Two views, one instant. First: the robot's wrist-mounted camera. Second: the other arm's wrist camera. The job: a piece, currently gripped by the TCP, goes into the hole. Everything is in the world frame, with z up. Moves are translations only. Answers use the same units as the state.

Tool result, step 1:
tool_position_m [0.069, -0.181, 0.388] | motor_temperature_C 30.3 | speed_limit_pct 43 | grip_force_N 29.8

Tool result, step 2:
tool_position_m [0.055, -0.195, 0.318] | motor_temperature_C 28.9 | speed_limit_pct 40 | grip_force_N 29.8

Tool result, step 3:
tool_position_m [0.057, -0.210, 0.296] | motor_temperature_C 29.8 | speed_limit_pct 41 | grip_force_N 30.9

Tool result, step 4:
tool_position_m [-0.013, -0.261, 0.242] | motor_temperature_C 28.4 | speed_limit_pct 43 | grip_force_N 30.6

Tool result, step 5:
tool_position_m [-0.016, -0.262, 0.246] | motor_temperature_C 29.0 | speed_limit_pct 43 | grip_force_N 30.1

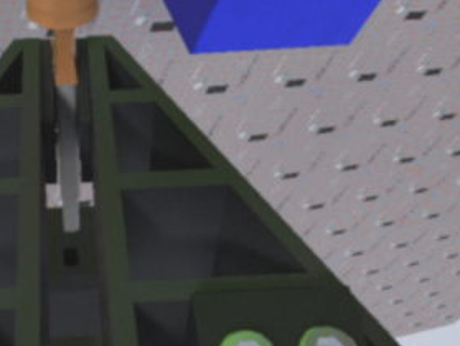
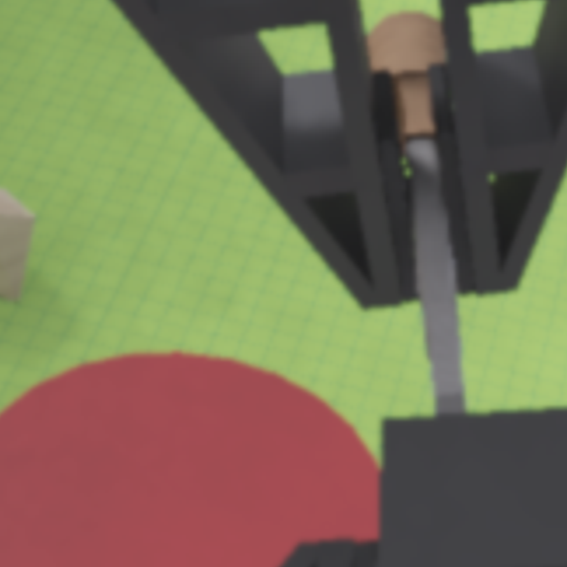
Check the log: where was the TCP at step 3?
[0.057, -0.210, 0.296]

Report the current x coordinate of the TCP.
-0.016 m
